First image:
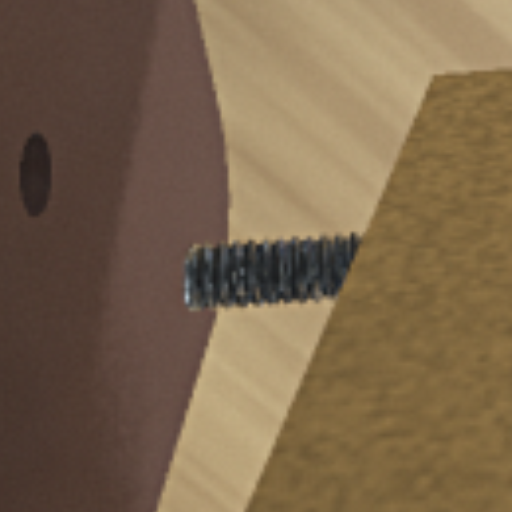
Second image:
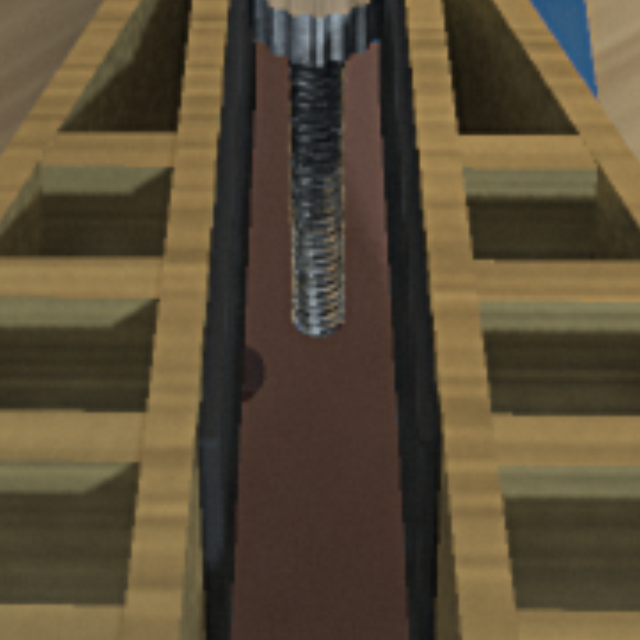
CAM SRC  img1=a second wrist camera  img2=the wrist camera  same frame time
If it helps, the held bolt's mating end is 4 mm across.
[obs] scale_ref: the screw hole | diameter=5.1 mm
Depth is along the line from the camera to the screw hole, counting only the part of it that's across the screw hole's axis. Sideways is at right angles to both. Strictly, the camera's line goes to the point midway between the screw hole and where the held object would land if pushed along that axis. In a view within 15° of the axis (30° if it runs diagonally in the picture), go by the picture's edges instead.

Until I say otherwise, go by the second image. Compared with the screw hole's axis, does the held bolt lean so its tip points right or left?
left
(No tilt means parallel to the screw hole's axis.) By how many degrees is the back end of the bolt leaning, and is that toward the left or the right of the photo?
2°, toward the right.
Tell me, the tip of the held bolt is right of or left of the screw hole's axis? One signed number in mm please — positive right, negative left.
+6.8
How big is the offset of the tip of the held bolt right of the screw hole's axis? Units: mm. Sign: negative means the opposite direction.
+6.8
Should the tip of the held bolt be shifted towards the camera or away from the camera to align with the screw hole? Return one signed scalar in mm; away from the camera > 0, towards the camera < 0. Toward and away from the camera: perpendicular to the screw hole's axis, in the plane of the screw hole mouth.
+3.1
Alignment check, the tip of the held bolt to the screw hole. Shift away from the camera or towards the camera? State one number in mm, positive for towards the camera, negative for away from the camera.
-3.1
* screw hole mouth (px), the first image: (36,174)
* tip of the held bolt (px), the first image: (190,277)
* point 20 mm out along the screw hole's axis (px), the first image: (347,139)
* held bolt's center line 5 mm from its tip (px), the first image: (269,271)
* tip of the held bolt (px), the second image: (318,315)
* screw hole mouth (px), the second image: (232,373)
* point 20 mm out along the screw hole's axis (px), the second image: (215,175)
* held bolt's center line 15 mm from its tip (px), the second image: (317,159)
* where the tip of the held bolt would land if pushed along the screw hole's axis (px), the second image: (323,402)
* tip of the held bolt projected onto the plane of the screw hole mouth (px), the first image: (51,292)
